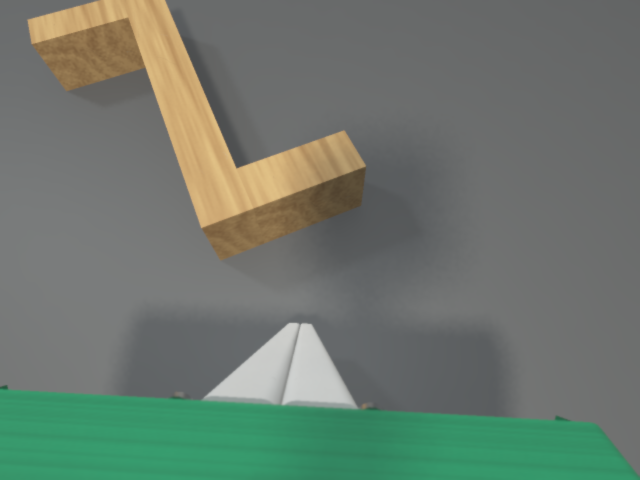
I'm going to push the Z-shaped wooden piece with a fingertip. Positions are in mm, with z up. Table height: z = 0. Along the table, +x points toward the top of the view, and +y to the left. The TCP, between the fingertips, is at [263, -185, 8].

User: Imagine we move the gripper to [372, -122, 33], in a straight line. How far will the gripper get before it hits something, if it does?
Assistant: About 36 mm

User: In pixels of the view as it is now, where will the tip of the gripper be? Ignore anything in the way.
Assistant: [129, 34]

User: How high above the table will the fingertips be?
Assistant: 33 mm
